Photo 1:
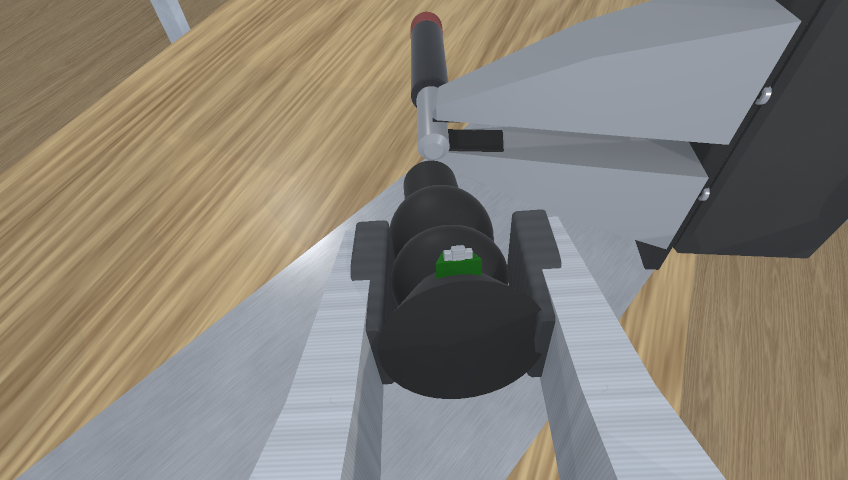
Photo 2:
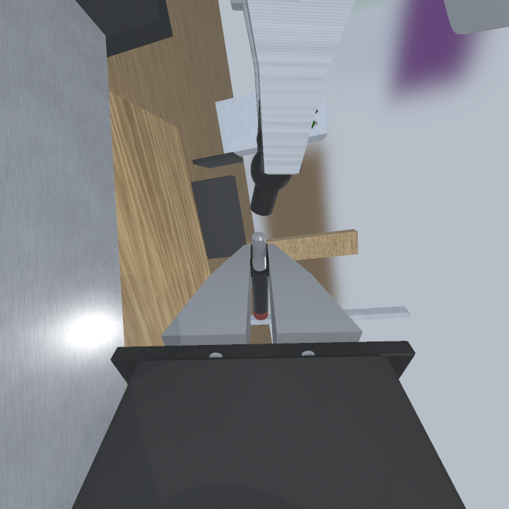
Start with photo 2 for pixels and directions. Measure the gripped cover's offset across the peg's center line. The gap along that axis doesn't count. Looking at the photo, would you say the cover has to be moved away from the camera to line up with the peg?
No
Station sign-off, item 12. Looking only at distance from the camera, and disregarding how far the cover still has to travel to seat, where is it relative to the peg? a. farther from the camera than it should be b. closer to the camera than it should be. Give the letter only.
a
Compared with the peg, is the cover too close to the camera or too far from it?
Too far
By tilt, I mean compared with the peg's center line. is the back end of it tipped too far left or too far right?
right
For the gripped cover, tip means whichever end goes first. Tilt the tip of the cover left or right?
Right
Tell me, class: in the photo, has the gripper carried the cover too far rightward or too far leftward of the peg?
It has carried it too far rightward.
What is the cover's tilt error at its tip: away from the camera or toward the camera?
The tip is off by 4° away from the camera.
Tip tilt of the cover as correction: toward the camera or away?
As correction, the tip should be tilted 4° toward the camera.
